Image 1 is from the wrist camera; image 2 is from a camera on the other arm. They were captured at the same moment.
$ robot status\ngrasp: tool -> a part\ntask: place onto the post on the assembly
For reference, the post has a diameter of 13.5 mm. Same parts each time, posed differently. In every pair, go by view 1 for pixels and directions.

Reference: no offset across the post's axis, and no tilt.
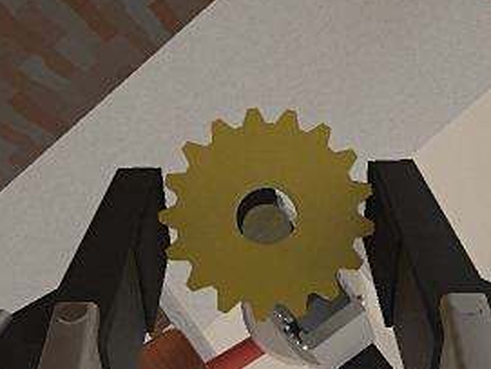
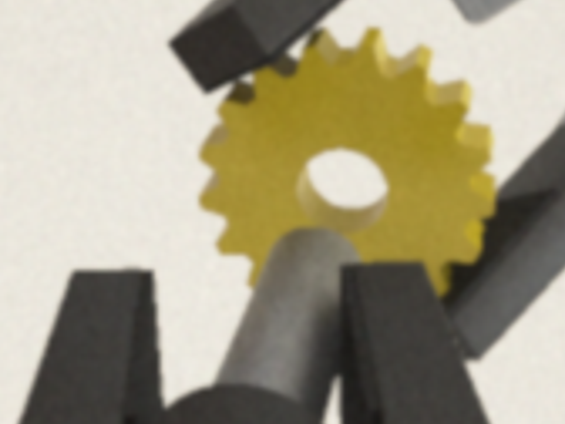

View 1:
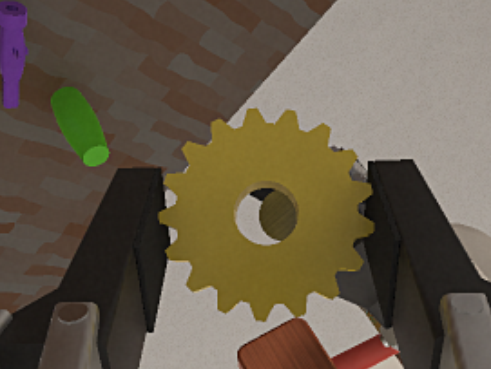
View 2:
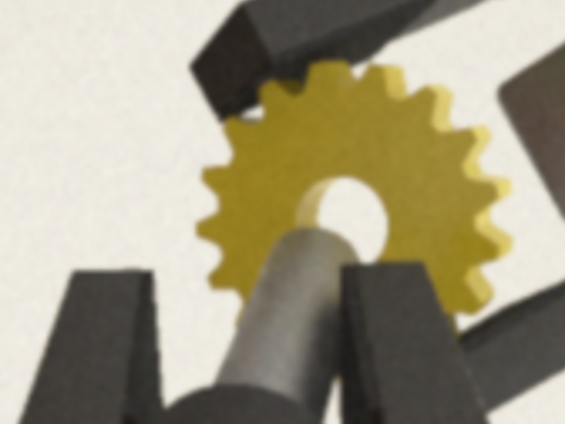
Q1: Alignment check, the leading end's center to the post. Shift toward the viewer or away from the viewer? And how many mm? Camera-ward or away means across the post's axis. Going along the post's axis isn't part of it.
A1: 0.8 mm away

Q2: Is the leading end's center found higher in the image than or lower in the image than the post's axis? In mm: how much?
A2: 1.6 mm lower

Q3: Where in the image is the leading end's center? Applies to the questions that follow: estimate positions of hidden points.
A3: [266, 217]

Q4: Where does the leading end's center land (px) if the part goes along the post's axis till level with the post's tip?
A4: [285, 221]

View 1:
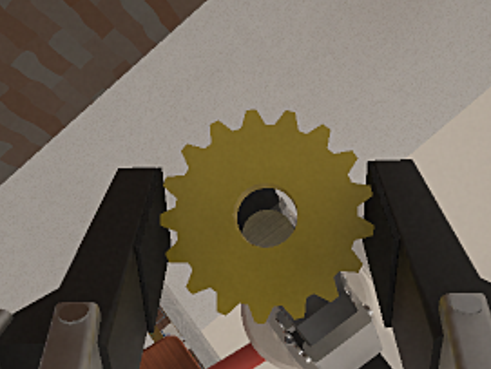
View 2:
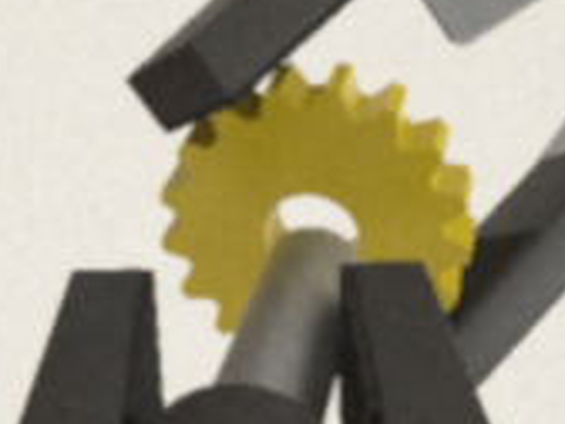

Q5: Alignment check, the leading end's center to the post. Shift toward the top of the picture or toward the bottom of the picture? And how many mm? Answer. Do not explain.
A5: 3.2 mm down

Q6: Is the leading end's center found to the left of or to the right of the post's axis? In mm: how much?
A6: 0.3 mm left

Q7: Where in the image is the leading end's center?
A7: [267, 217]

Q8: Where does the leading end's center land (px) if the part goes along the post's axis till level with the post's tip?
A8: [267, 223]

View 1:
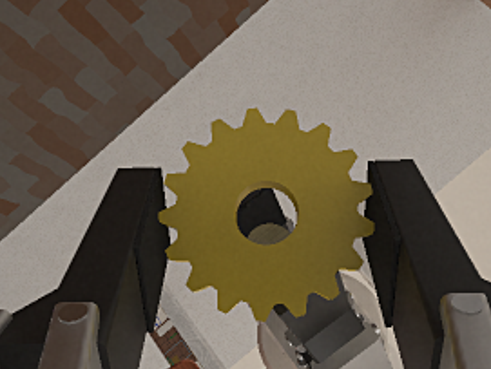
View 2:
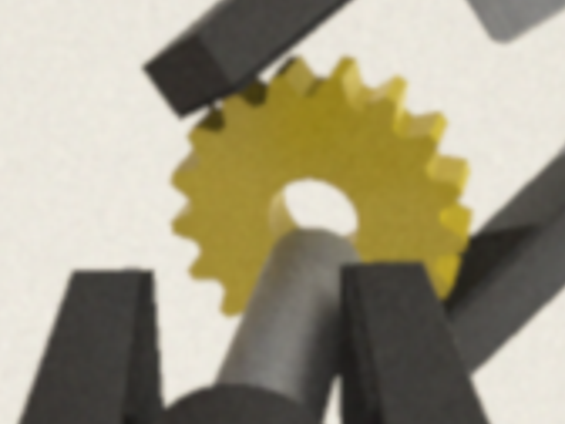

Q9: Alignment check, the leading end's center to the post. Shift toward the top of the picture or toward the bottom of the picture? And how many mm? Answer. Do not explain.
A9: 4.7 mm down

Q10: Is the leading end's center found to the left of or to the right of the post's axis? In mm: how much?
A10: 0.1 mm right

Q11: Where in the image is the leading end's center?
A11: [266, 217]

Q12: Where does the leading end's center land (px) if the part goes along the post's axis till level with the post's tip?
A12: [269, 230]

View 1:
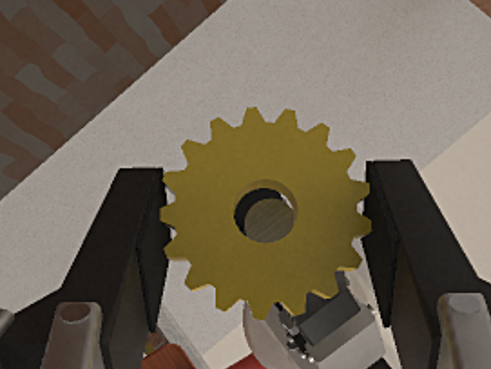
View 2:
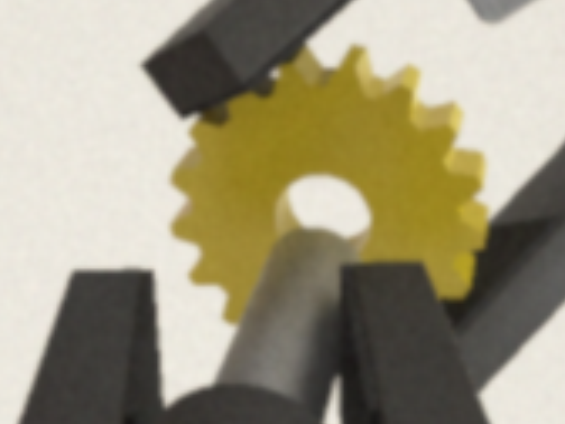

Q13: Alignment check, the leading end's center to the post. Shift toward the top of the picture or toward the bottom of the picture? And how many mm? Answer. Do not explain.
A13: 0.1 mm up

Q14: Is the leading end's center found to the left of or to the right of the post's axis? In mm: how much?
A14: 1.7 mm left

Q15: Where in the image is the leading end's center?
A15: [264, 217]

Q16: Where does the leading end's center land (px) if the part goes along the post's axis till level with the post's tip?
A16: [264, 225]

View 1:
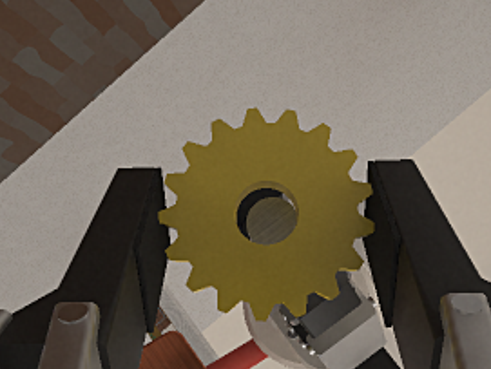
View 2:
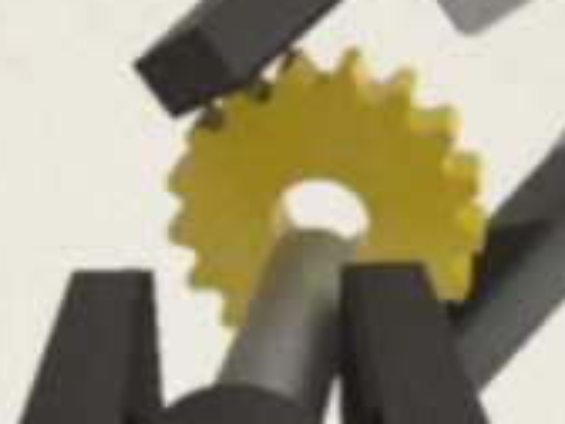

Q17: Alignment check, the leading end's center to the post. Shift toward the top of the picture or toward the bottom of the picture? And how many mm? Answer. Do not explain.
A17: 0.2 mm down

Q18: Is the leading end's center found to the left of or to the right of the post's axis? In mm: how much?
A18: 1.6 mm left

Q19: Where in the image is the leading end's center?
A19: [266, 217]

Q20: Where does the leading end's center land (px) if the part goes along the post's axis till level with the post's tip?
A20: [266, 222]
